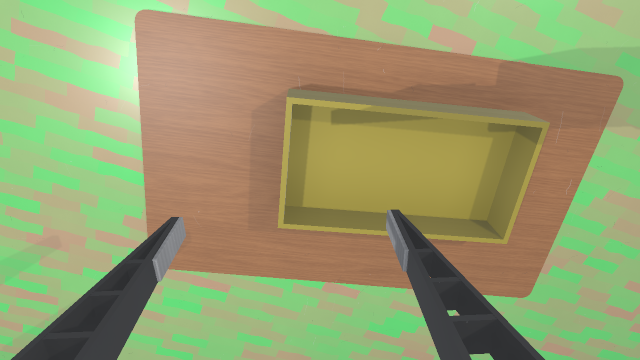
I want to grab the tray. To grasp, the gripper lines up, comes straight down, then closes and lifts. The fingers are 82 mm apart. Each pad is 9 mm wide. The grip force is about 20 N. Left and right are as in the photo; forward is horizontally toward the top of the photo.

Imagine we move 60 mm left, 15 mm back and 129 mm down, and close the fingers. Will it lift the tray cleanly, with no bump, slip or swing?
No.

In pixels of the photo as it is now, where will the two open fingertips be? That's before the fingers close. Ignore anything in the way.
[156, 155] and [268, 151]
